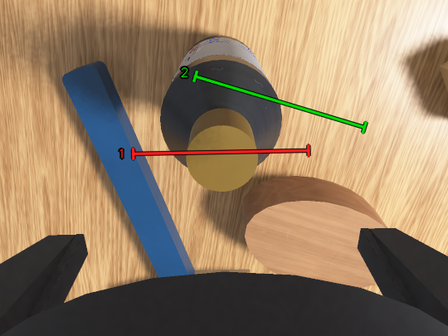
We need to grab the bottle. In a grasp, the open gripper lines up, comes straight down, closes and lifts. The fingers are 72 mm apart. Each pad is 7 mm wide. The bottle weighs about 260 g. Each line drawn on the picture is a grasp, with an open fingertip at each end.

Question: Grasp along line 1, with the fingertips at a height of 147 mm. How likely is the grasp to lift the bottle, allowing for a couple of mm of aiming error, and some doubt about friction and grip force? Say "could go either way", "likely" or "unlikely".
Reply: likely
